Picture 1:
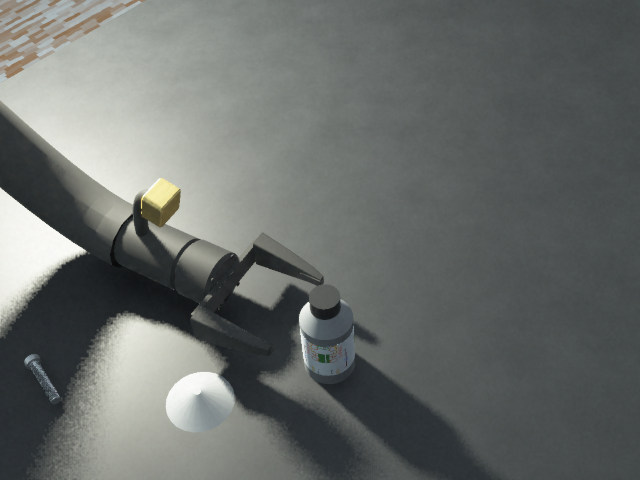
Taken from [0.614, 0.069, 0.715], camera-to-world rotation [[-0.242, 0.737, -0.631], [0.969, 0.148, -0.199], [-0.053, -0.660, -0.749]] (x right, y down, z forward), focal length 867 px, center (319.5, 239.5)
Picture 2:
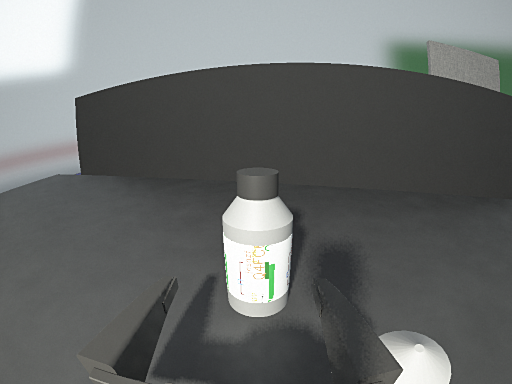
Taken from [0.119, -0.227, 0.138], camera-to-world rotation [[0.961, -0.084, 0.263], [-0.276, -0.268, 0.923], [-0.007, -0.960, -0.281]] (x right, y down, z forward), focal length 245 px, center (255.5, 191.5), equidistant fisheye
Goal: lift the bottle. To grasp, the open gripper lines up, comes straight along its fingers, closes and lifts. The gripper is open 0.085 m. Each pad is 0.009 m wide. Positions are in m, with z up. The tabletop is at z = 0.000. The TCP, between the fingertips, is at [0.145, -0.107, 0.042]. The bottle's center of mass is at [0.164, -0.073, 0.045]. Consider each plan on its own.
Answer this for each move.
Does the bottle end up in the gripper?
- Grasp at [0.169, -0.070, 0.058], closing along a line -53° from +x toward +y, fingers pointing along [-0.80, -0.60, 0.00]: Yes.
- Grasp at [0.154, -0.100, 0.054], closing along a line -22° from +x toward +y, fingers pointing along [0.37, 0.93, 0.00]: No.
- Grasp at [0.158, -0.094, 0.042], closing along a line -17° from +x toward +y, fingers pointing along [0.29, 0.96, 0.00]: No.
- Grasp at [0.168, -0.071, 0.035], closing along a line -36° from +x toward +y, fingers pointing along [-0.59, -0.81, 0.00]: Yes.
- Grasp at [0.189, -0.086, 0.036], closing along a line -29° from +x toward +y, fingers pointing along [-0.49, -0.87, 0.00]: No.
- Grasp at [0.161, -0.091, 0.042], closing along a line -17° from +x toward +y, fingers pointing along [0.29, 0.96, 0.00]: No.
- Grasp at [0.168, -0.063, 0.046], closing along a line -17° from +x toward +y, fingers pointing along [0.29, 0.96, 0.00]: Yes.
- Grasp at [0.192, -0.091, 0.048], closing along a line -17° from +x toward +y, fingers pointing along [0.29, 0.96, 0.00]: No.
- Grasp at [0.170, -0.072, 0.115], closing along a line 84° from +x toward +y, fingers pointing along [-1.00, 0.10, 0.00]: No.
